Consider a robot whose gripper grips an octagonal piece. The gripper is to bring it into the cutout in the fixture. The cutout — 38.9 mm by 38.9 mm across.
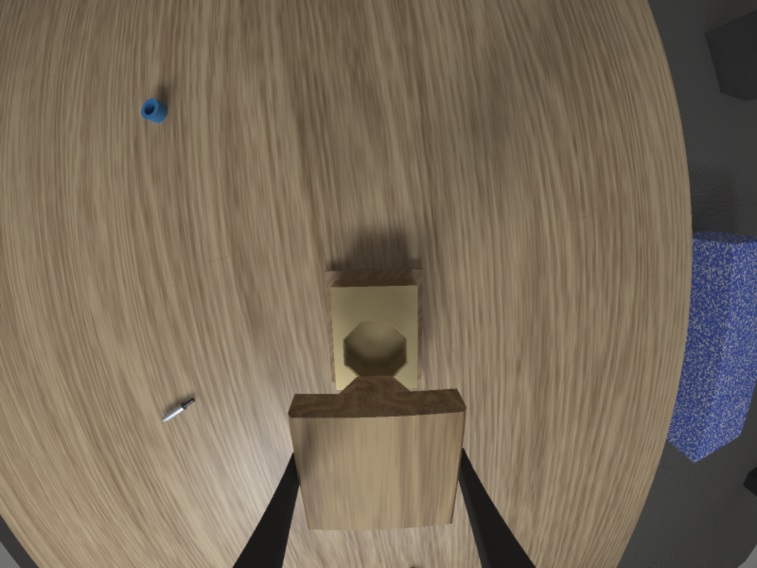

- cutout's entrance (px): (375, 352)
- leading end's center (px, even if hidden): (375, 410)
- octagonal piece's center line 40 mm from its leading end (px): (378, 466)
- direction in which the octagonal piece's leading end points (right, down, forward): [-0.03, -0.19, 0.98]
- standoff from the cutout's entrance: 67.5 mm
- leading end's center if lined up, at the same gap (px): (377, 404)
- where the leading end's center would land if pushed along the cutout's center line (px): (374, 357)
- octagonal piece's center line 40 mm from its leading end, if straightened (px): (376, 464)

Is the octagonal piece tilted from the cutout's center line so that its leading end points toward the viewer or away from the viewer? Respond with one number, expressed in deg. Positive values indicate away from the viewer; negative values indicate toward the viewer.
-1.1

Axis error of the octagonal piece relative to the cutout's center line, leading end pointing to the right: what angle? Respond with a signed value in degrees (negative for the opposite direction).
-1.1

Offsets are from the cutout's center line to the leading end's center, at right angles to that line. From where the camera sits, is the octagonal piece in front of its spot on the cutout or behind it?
behind

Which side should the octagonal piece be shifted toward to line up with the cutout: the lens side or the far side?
the lens side
